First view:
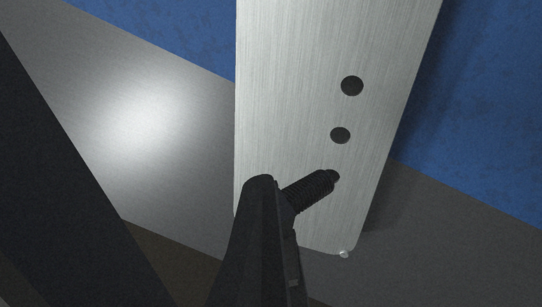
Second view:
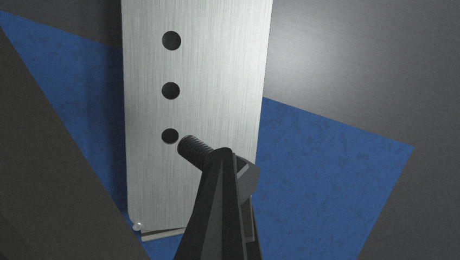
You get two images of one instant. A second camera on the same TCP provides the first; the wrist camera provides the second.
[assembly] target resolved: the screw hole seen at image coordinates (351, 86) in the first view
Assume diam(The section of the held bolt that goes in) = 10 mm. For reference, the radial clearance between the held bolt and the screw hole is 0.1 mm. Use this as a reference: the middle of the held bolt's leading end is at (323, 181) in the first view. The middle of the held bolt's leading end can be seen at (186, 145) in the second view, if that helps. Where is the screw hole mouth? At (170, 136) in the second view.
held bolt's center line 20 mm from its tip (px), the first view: (287, 203)
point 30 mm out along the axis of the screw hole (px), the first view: (344, 119)
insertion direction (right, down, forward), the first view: [0.27, -0.56, 0.78]
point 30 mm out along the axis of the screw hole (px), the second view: (175, 156)
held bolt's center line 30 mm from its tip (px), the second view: (236, 180)
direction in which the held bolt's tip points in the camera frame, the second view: [-0.69, -0.38, 0.62]
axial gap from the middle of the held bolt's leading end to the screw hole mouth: 51 mm
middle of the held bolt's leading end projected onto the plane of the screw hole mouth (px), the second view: (174, 112)
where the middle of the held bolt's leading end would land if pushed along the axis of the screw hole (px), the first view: (340, 112)

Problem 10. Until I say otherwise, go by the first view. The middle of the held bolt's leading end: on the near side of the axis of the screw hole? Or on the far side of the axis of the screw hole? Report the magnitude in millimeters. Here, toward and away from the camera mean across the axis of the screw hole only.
far side, 15 mm

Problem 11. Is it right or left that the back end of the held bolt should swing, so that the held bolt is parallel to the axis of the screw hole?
right

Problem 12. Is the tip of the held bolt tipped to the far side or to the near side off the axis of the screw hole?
far side
